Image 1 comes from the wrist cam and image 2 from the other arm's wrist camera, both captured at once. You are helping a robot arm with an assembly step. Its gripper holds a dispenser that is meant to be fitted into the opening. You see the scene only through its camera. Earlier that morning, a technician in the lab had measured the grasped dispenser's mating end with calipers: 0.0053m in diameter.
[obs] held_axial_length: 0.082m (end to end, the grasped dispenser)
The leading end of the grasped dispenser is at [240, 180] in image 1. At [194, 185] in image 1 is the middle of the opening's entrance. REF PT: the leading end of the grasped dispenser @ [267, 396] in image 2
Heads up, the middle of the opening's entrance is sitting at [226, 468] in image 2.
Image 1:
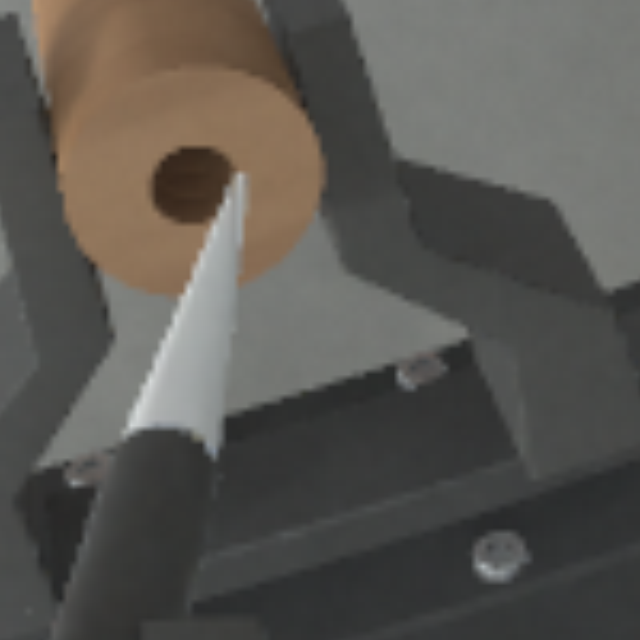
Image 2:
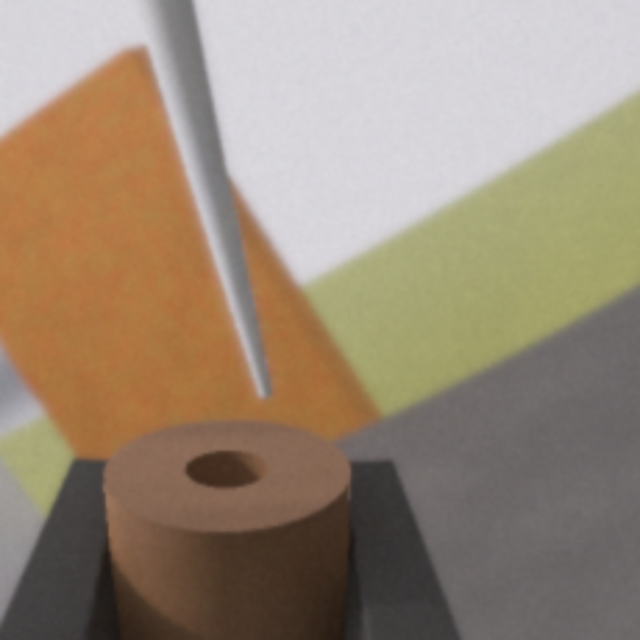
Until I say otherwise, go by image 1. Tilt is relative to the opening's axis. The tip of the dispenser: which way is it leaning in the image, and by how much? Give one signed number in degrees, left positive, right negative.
-13°
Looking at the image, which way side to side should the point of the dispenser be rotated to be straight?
Left
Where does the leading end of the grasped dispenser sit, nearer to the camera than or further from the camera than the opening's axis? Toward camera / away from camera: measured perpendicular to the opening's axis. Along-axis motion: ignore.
Nearer
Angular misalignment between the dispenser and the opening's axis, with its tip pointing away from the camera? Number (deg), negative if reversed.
8
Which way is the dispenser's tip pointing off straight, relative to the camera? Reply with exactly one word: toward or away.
away
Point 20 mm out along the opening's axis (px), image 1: [237, 331]
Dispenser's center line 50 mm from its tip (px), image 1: [127, 604]
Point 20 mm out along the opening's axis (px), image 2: [219, 216]
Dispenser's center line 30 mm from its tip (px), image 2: [170, 23]
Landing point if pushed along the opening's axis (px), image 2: [267, 455]
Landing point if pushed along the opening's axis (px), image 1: [229, 146]
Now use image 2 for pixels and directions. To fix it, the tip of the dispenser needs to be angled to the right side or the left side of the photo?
It needs to be angled to the left side.
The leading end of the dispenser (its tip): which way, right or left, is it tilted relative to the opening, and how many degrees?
Right, 13°
